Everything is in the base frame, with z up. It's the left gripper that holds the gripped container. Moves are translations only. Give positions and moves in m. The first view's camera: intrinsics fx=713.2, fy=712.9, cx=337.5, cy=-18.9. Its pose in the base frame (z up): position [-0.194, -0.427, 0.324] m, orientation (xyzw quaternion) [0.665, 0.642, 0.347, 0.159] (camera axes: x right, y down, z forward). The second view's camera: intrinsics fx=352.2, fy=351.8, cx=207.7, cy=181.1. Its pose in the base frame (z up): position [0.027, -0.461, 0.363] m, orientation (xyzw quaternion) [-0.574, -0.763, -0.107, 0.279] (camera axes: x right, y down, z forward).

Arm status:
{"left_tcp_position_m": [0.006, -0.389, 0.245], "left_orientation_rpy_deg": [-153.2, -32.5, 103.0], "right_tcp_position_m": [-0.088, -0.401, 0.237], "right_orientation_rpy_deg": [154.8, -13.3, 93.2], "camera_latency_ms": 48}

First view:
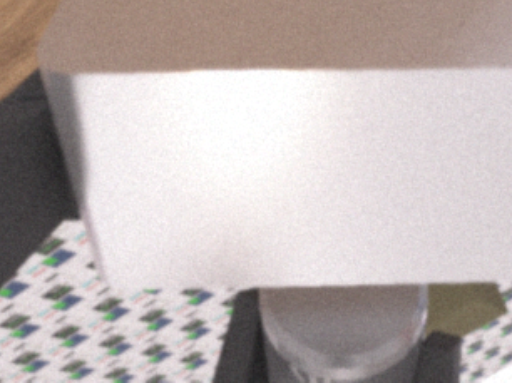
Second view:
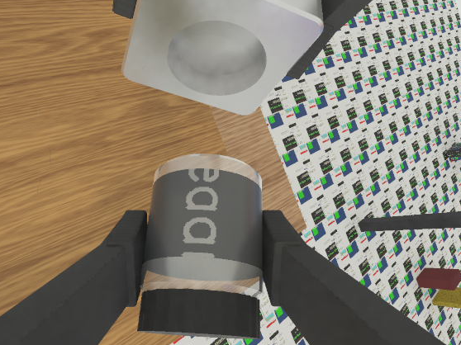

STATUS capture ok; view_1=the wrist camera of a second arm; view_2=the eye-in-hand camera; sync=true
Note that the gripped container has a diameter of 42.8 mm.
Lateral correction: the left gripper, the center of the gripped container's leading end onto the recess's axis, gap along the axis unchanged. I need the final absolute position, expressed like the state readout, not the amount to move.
[0.005, -0.392, 0.248]
